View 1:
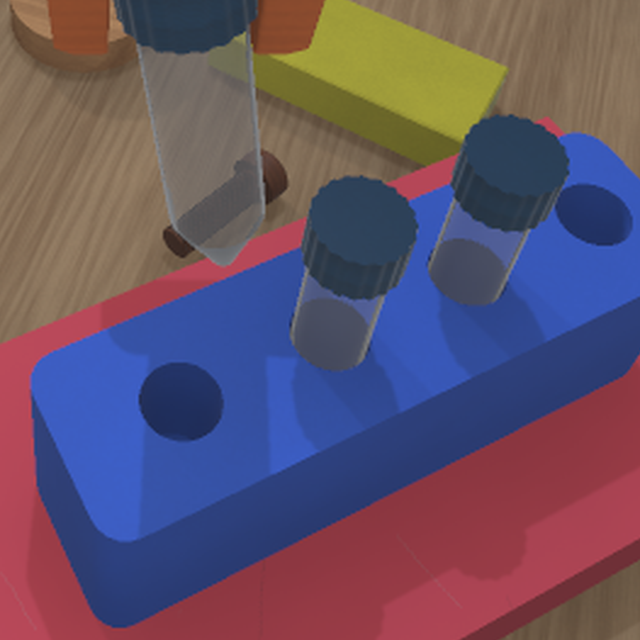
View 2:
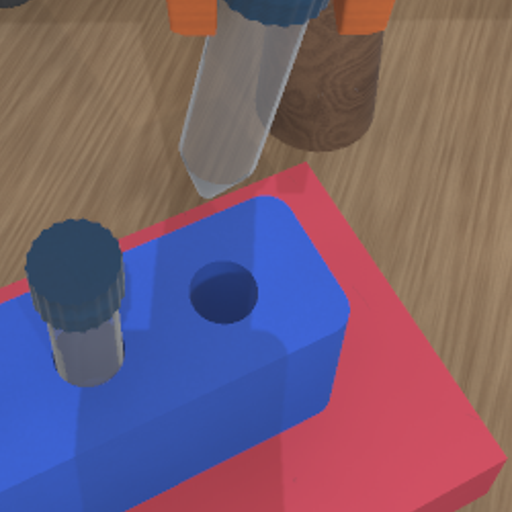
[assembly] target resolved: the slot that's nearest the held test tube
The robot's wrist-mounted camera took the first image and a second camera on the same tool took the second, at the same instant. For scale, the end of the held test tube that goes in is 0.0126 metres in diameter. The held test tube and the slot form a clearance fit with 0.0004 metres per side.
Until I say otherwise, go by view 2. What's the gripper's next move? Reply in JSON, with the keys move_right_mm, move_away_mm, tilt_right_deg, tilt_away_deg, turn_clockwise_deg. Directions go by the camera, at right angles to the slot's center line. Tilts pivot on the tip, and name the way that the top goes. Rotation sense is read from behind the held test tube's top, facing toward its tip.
{"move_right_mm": 3.5, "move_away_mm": 2.3, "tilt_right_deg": -9, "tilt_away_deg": 0, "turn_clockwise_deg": 0}

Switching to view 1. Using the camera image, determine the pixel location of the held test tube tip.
(223, 256)

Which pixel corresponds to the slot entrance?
(181, 400)

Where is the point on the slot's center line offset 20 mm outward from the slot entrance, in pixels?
(189, 337)

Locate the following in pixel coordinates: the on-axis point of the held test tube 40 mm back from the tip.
(196, 59)

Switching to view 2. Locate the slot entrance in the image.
(223, 291)

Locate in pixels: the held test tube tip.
(206, 190)

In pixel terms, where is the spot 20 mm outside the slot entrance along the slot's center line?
(226, 236)

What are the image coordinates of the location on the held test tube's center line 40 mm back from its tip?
(256, 29)

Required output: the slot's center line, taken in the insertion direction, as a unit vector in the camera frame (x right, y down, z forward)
[0.00, 0.70, 0.72]

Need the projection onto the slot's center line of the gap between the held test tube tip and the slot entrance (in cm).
3.80 cm

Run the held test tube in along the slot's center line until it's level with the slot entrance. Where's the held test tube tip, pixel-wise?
(205, 302)

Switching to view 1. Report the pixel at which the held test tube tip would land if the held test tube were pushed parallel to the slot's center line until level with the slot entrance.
(203, 388)
